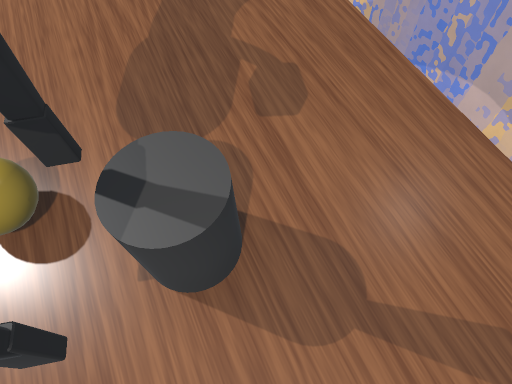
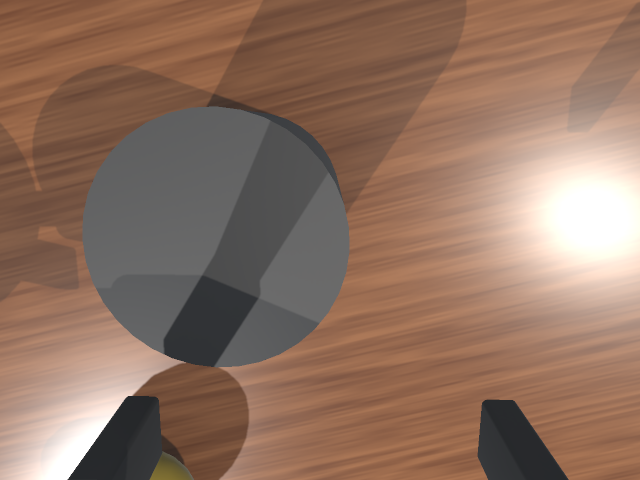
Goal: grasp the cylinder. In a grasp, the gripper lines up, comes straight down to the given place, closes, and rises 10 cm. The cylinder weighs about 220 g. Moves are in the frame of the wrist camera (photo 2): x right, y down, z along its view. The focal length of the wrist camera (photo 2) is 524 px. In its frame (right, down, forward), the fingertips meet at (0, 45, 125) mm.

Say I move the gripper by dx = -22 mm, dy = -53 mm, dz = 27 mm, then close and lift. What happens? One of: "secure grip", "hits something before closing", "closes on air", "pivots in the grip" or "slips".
secure grip

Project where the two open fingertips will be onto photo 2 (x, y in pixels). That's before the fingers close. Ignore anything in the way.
(114, 212) and (375, 214)
